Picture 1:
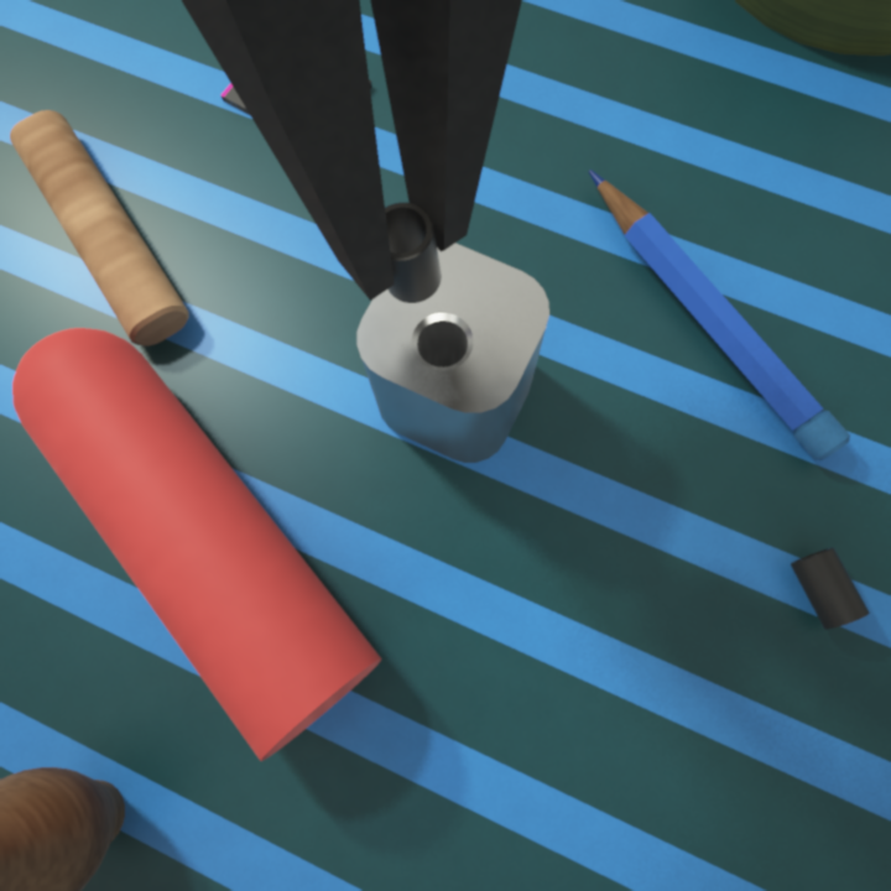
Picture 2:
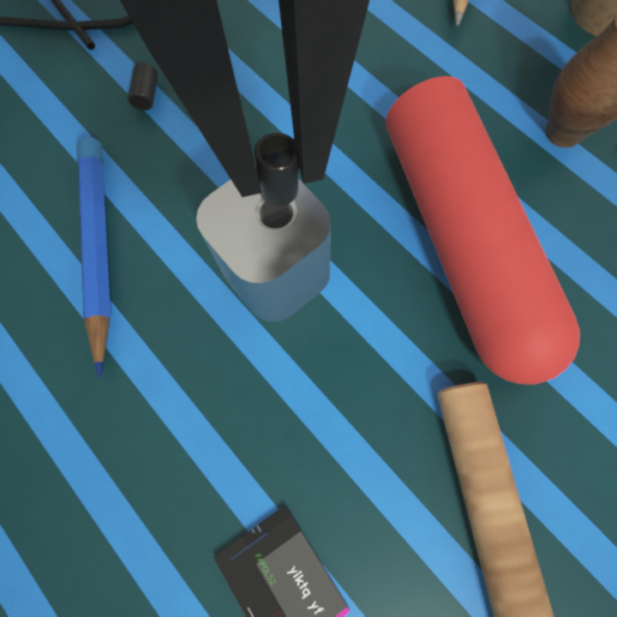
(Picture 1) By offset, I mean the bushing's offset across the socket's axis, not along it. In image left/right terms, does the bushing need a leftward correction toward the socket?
No
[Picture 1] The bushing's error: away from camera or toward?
Away from the camera.
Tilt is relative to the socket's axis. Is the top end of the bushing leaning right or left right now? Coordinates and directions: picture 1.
Left
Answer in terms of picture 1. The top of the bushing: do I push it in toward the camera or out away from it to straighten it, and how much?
Out away from the camera, 2 degrees
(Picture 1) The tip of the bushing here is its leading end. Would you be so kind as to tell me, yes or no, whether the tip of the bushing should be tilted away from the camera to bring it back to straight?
No
